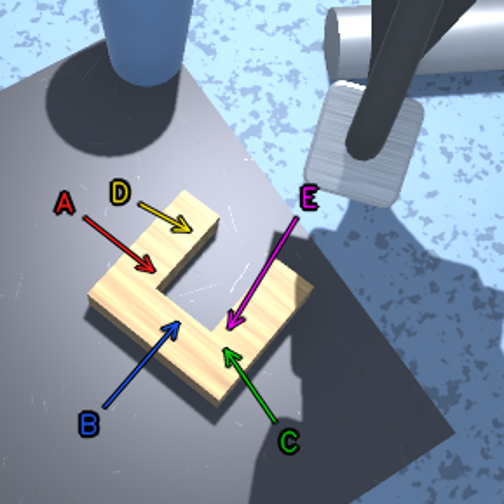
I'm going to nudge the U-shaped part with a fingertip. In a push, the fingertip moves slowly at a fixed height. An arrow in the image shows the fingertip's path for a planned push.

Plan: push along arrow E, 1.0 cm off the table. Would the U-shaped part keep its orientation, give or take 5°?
No.
